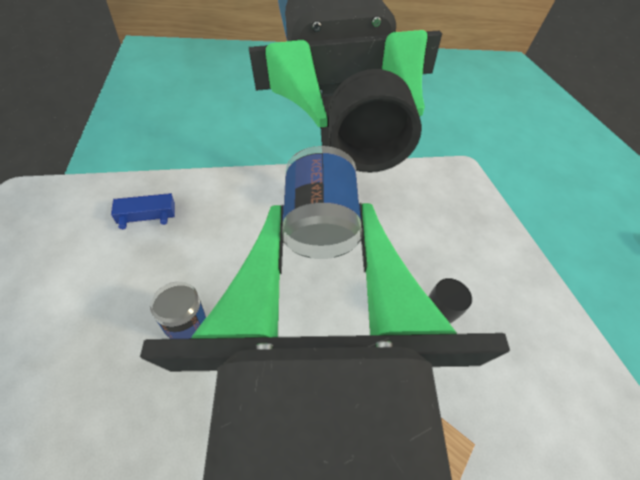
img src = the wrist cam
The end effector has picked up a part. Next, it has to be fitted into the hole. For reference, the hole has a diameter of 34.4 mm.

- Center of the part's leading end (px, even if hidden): x=320, y=169
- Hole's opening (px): x=375, y=138
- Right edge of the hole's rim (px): x=413, y=133
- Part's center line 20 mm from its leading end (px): x=321, y=204
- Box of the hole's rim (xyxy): [338, 103, 413, 167]
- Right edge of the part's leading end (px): x=351, y=165
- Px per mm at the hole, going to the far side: 1.8
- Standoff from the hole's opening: 10.6 mm
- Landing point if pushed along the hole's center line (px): x=320, y=154

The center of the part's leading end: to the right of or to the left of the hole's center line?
Left

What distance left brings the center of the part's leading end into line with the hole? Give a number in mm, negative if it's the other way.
-26.3

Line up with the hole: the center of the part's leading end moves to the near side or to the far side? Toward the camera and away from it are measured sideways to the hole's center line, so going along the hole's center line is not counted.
Near side

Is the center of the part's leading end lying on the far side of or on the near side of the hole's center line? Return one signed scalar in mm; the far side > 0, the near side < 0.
5.1

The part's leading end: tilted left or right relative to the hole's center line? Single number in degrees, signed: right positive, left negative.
1

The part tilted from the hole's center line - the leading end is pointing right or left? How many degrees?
1° right

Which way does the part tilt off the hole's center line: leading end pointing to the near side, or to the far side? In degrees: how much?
7° to the near side

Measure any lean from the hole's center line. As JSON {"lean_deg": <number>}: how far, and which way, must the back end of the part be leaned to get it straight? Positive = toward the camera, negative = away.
{"lean_deg": 7}
